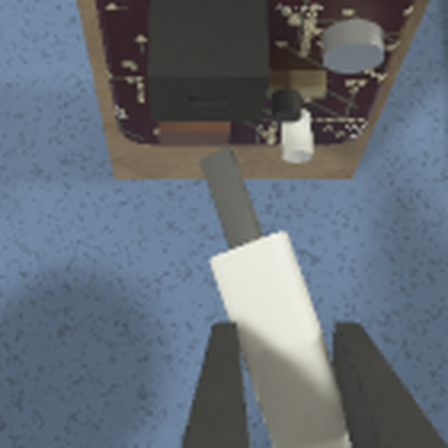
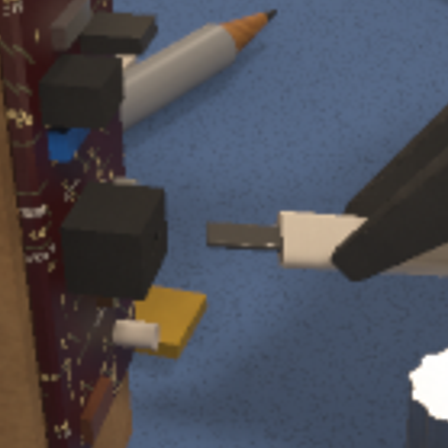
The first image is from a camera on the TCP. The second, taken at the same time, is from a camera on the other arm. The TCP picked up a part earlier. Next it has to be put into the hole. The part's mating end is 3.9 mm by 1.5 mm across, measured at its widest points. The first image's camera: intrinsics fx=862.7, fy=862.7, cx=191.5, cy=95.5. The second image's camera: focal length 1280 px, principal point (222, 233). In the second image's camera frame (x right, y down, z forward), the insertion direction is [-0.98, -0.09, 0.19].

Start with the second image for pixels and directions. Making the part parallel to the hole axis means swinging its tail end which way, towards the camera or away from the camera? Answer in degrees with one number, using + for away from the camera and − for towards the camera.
-21

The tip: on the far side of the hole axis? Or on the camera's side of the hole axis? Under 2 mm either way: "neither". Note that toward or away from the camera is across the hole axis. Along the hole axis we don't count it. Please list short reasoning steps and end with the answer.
The second image: tip at (207, 234), hole at (155, 243)
The first image: tip at (215, 153), hole at (208, 100)
Let g be the gap along the axis, d the offset away from the second image's camera, and s the offset downward in the second image
s ≈ -2.0 mm
In the second image it looks 7.3 mm out along the axis: 0.97 g + 0.24 d = 7.3
In the first image it looks 0.8 mm across the axis (right is positive): 0.83 d - 0.56 s = 0.8
Solving: g = 7.6 mm, d = -0.4 mm
=> neither

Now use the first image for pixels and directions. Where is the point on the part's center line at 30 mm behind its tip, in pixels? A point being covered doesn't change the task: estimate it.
(311, 430)

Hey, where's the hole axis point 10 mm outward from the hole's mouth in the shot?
(208, 180)

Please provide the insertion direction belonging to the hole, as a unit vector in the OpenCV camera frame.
[0.00, -0.89, 0.46]

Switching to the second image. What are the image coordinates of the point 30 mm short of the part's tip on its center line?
(408, 247)

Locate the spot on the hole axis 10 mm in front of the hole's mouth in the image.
(222, 250)

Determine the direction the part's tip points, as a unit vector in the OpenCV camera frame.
[-0.98, -0.06, -0.16]

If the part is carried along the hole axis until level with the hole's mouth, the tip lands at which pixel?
(155, 229)

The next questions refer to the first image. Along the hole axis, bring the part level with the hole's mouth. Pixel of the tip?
(214, 92)
